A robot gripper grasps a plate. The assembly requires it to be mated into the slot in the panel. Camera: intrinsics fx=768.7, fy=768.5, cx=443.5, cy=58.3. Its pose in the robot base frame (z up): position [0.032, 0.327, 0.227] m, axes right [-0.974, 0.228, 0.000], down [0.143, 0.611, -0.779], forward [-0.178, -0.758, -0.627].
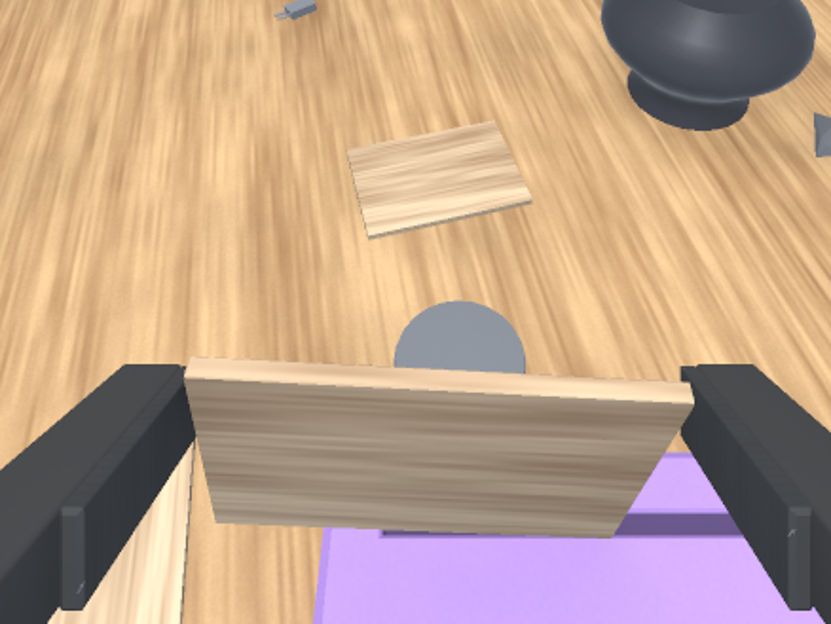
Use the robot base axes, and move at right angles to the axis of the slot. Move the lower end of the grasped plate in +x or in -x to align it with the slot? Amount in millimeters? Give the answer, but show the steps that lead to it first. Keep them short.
Move right ≈ 25.6 mm, along [-0.92, 0.39, 0.00]
Move away from the camera ≈ 5.7 mm, along [-0.39, -0.92, 0.00]
x: 25.6 × -0.92 + 5.7 × -0.39 = -25.8 mm
Final answer: -x, 25.8 mm
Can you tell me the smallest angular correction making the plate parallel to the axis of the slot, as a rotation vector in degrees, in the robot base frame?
[2, 6, 0]
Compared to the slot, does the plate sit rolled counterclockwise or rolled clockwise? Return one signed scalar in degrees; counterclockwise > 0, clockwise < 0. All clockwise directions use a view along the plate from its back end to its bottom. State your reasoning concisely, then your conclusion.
Across its bottom, its midline runs from (217, 513) to (609, 529)
Matched to the slot, that would run from (217, 513) to (609, 529)
So it's rolled about 0°
Final answer: 0
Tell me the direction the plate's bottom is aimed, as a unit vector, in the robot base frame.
[0.10, -0.03, -0.99]
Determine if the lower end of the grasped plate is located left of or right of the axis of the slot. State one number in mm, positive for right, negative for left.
-25.6
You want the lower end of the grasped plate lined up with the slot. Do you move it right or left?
right
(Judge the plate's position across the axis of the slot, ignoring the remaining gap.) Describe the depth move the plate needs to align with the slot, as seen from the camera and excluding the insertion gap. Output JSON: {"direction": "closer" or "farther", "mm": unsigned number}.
{"direction": "farther", "mm": 5.7}
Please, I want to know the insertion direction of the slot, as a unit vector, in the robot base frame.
[0.00, 0.00, -1.00]
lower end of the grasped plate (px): (416, 521)
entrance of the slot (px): (575, 523)
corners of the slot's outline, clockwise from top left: (383, 511), (764, 511), (771, 534), (381, 534)
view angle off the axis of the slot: 22°
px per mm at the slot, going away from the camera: 6.5
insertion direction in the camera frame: [0.00, 0.78, 0.63]
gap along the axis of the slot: 4.2 mm
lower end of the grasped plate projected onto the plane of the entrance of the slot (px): (417, 532)
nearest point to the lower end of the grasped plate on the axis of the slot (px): (577, 513)
